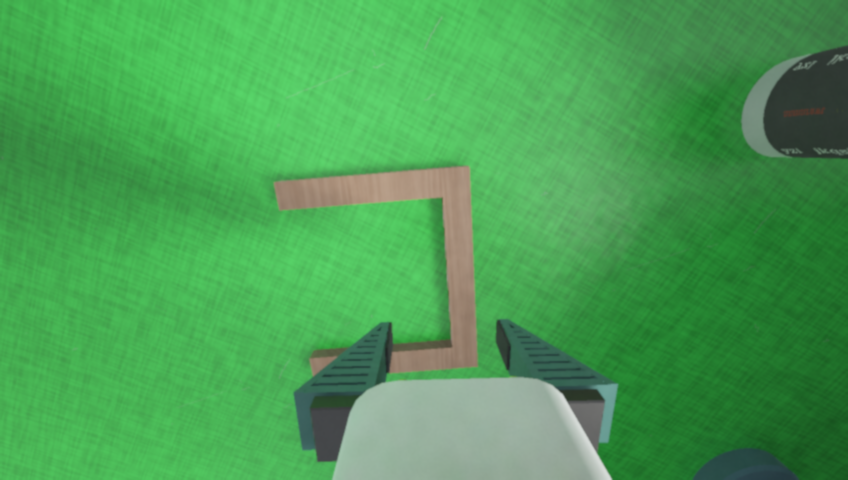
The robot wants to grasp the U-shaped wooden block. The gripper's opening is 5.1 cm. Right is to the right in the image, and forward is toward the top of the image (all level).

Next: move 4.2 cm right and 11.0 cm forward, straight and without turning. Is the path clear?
Yes.

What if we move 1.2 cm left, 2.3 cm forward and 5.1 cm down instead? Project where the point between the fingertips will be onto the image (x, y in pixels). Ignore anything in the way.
[420, 255]

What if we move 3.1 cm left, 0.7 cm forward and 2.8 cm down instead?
[386, 294]

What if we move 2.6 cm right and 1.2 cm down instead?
[491, 319]

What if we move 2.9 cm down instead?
[440, 305]

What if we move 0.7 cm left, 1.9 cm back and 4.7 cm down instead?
[427, 318]

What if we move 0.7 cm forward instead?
[444, 320]

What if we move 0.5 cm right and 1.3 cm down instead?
[452, 318]
